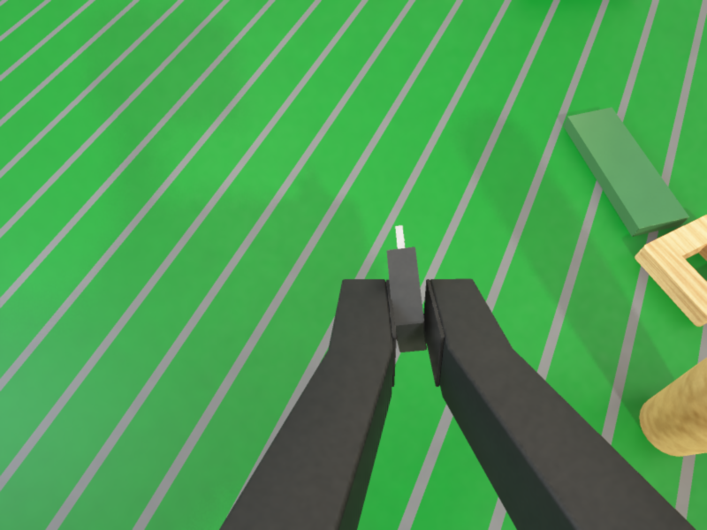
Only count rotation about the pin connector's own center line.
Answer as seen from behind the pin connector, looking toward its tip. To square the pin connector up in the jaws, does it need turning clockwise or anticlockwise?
clockwise
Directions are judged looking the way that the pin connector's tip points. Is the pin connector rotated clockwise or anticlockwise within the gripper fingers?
anticlockwise
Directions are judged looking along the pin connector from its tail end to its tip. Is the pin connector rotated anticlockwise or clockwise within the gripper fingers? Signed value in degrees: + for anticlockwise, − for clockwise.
9.1
